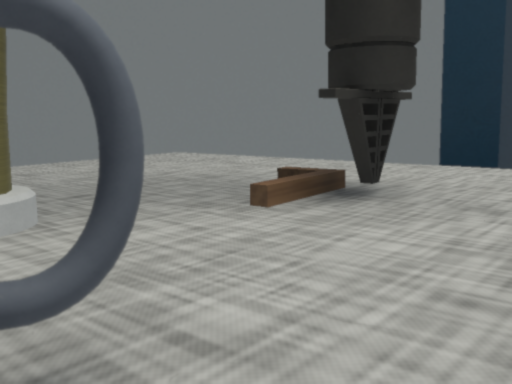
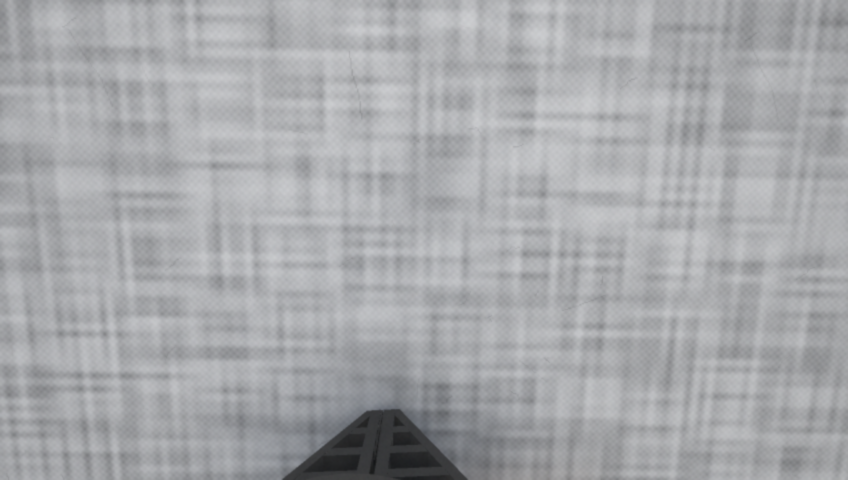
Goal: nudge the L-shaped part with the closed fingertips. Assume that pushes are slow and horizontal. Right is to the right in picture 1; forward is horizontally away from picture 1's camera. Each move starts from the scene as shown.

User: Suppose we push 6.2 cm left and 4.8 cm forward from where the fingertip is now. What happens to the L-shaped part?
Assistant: It slides, and turns counterclockwise by about 40° (seen from above).

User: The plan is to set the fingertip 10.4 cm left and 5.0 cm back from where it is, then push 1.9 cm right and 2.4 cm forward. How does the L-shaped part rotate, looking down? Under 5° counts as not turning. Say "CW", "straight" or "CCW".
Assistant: straight

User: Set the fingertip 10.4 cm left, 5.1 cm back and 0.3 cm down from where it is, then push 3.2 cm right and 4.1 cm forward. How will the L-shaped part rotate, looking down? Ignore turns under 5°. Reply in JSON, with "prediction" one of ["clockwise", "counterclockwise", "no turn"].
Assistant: {"prediction": "no turn"}
